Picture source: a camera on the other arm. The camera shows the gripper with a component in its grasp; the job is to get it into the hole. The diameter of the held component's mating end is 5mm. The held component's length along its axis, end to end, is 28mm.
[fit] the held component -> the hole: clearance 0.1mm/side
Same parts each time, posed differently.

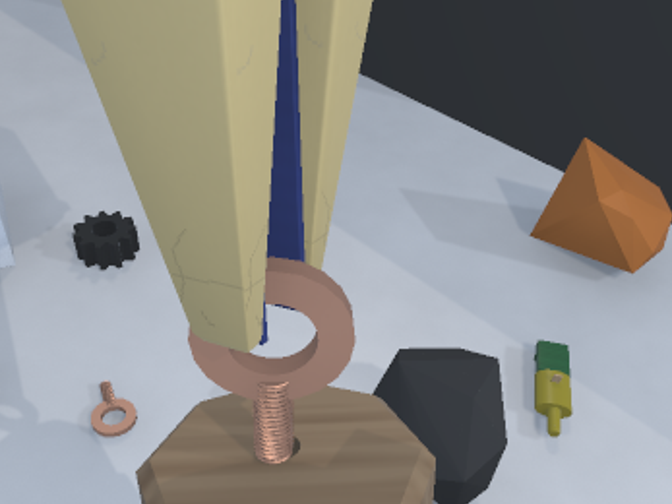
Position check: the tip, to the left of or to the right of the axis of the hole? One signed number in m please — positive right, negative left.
-0.0009

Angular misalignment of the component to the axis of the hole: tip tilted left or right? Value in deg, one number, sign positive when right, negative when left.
-2

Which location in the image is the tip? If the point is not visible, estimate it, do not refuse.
(273, 450)

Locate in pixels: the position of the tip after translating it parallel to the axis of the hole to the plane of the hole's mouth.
(273, 453)

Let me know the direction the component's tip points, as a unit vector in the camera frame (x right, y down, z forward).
[-0.05, 0.80, 0.60]

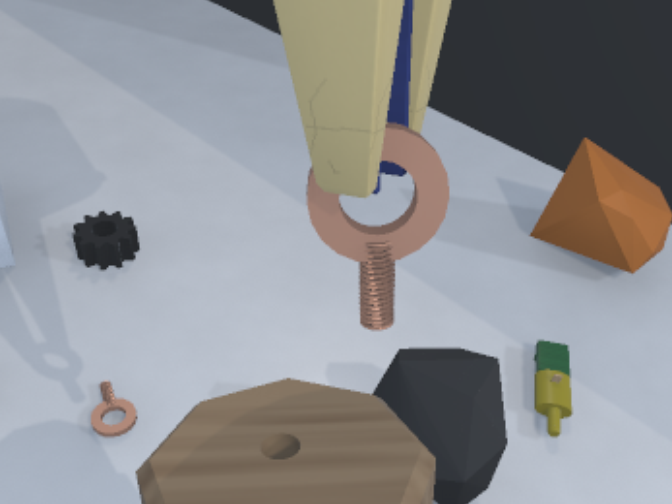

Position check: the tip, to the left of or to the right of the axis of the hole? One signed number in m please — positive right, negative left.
0.0134

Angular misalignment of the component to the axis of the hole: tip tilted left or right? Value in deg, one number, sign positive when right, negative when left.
1

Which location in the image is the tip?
(376, 322)

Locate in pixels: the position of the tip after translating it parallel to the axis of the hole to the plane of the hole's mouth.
(375, 378)

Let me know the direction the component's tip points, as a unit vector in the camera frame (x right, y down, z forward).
[0.02, 0.86, 0.50]

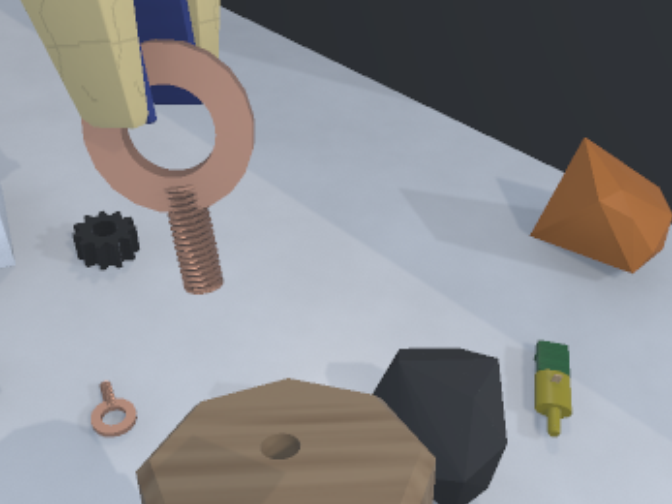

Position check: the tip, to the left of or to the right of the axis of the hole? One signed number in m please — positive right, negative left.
-0.0077

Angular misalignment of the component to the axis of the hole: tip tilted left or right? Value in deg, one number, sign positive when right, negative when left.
5

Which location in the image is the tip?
(204, 286)

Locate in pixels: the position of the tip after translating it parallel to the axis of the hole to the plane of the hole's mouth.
(219, 421)

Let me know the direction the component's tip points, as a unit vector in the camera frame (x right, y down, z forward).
[0.10, 0.88, 0.47]

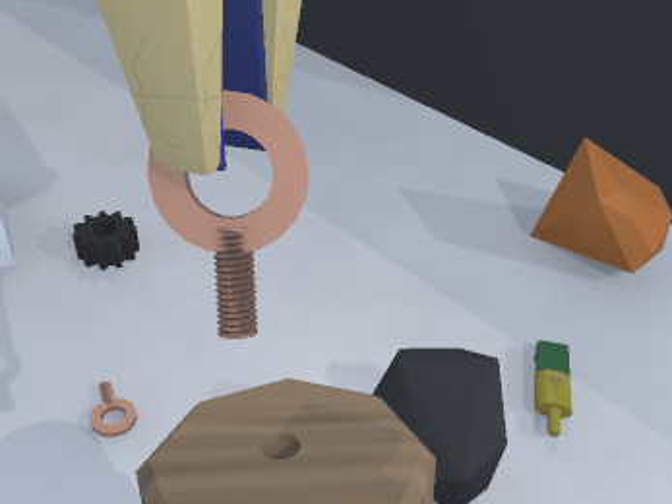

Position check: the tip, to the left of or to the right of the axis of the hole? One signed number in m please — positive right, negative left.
-0.0042

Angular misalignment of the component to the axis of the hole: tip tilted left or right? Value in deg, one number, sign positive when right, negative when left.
-2

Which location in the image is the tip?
(238, 334)

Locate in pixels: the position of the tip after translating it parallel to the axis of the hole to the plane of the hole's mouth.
(247, 435)

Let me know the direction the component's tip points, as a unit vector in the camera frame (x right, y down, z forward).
[0.01, 0.97, 0.23]

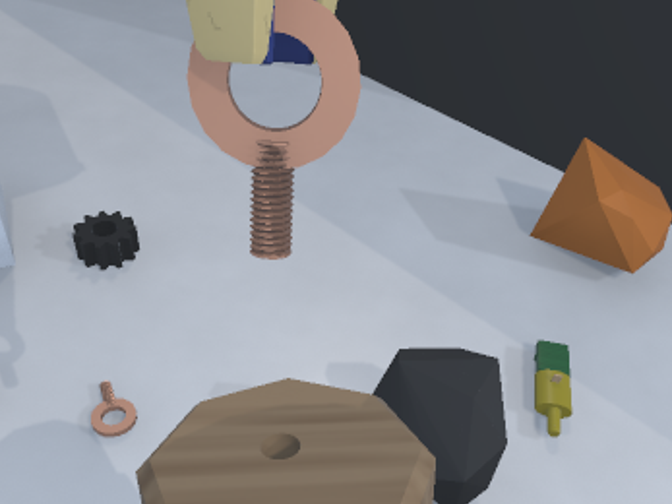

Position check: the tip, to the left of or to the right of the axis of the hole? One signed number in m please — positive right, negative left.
0.0003

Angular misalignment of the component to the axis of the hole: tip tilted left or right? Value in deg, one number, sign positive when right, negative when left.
-5

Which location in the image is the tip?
(270, 253)

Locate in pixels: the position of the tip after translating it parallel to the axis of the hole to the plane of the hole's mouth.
(281, 426)

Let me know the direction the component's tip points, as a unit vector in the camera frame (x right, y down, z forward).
[-0.06, 0.93, 0.37]

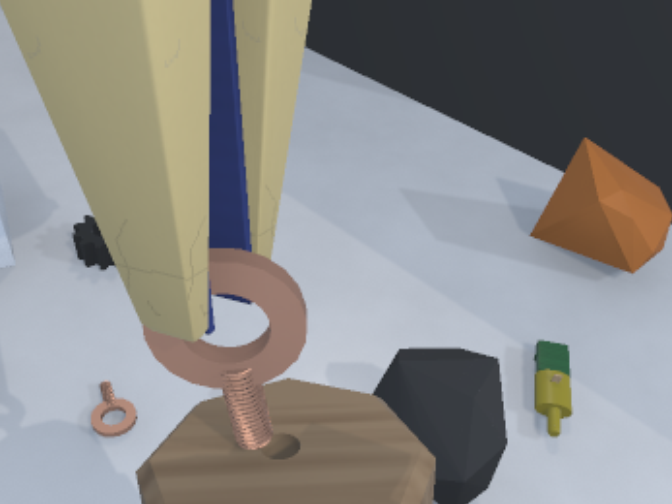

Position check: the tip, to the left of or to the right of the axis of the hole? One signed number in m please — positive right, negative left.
-0.0032

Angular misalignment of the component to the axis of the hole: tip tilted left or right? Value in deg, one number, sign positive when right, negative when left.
6

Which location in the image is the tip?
(254, 436)

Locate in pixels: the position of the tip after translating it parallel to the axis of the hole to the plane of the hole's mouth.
(255, 442)

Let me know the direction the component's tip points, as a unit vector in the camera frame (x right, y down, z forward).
[0.09, 0.79, 0.61]

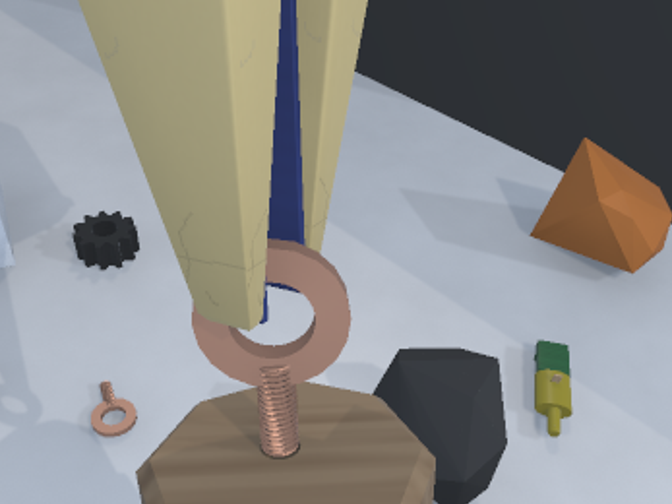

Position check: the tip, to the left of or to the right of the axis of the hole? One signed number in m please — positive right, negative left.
0.0000

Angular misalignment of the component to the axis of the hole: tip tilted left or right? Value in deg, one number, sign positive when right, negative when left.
0

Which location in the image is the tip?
(280, 445)

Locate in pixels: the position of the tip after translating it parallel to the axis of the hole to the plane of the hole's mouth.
(280, 446)

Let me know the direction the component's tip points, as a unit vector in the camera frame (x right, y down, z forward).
[0.01, 0.88, 0.48]

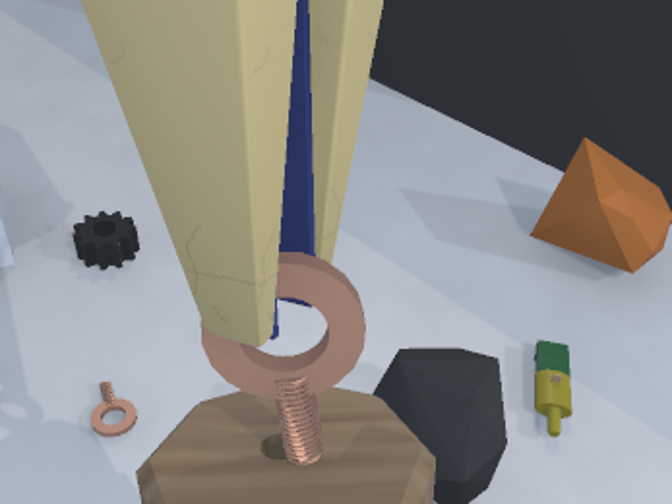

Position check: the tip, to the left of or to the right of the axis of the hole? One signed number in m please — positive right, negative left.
0.0031

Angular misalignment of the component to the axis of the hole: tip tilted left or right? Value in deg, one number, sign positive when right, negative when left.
5

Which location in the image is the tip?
(304, 452)

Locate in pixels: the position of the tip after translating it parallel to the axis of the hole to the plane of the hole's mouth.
(304, 454)

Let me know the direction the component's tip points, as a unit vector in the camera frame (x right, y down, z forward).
[0.09, 0.83, 0.54]
